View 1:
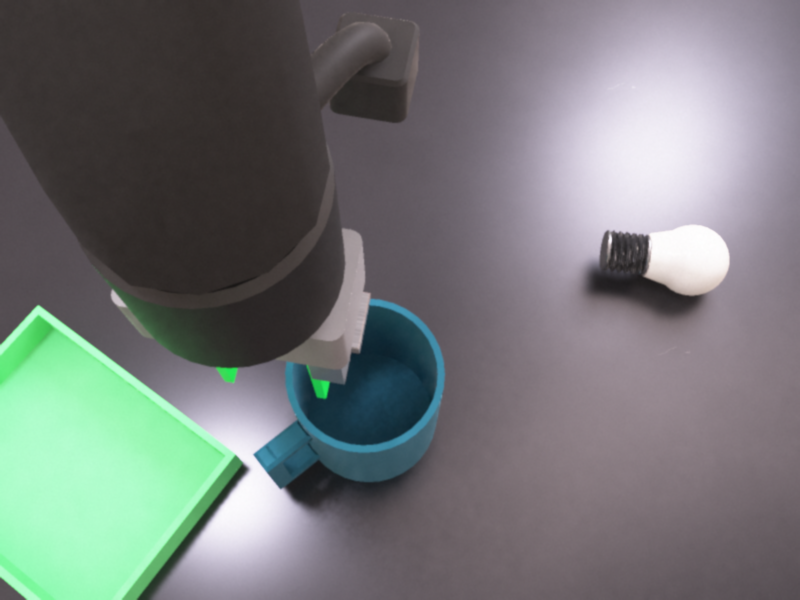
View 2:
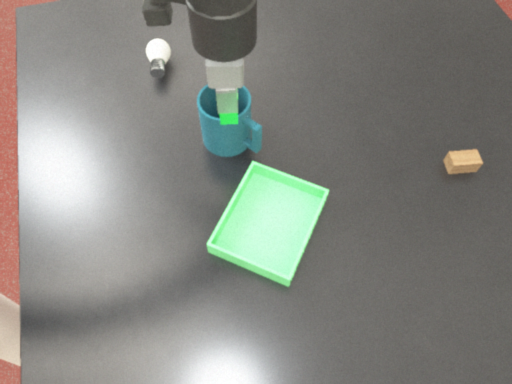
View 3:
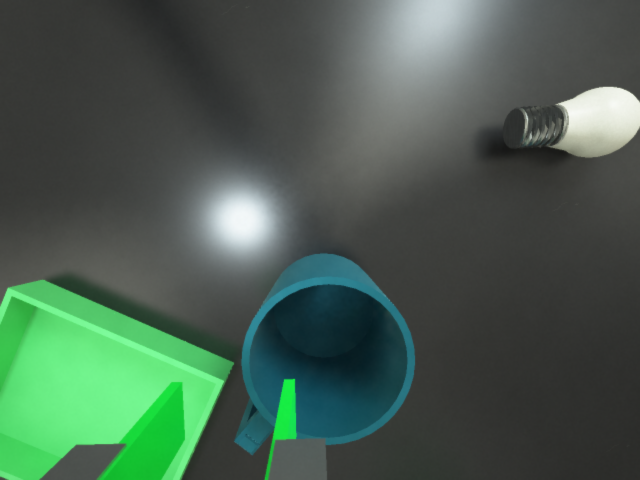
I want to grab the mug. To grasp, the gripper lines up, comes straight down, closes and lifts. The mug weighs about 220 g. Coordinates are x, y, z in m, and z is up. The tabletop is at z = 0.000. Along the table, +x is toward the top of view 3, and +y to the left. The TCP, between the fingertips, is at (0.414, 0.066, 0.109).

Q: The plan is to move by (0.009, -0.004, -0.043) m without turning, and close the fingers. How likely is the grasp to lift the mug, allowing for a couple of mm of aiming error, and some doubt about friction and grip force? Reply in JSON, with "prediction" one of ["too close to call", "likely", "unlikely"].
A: {"prediction": "likely"}
